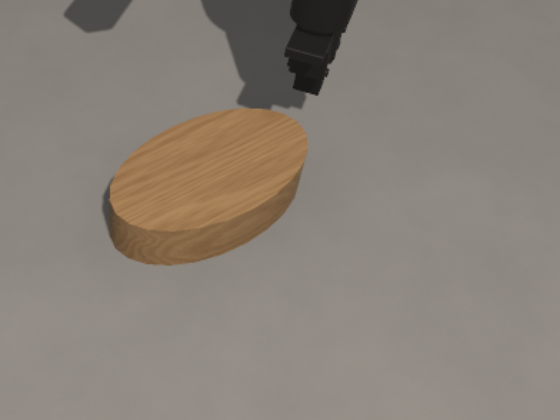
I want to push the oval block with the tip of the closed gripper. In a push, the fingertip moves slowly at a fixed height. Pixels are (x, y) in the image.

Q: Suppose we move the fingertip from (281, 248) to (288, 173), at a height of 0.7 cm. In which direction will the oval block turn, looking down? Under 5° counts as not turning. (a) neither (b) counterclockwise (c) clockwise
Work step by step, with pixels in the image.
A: In the image, it goes mostly up.
The center of mass is at (208, 183). Projected to the push's height, it's at (207, 192).
The push's line passes right of the center of mass.
Pushing up, right of the center of mass, turns it counterclockwise.
Answer: b
